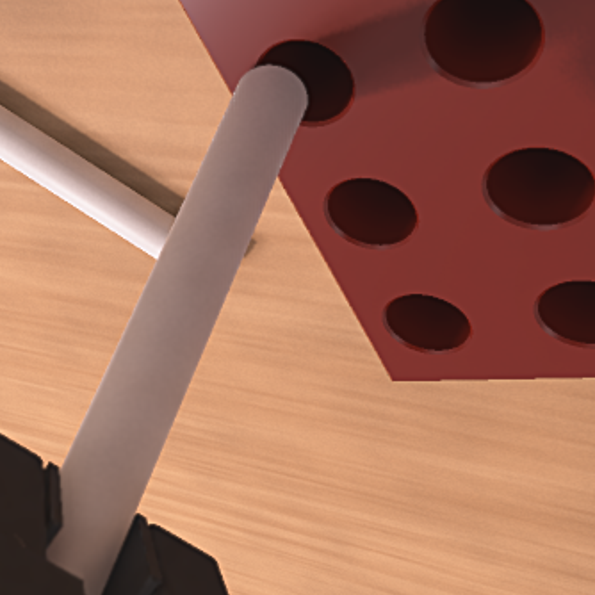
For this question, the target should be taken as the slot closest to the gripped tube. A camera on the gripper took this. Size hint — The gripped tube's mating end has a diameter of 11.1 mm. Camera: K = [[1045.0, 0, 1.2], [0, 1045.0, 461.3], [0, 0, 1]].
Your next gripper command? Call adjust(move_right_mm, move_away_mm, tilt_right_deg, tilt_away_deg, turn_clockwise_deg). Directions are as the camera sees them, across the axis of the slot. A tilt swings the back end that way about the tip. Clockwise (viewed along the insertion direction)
adjust(3.4, -3.3, -5, -1, 0)
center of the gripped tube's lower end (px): [273, 91]
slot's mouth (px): [303, 84]
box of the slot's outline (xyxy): [257, 42, 351, 123]
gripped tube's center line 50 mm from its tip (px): [161, 347]
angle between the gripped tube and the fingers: 48°
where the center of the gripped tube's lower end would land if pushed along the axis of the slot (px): [275, 89]
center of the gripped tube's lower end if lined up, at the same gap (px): [302, 87]
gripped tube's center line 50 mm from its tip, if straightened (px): [135, 329]
